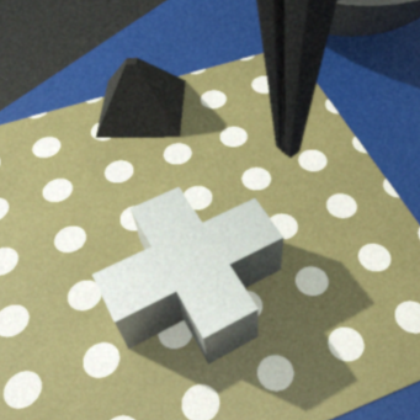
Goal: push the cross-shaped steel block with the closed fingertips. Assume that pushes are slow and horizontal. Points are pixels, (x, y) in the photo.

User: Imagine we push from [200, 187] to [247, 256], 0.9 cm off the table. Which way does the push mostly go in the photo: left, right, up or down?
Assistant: down

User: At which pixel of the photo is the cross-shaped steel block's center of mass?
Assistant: [193, 272]

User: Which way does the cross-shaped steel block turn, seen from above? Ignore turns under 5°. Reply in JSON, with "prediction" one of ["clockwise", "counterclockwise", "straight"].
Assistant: {"prediction": "clockwise"}
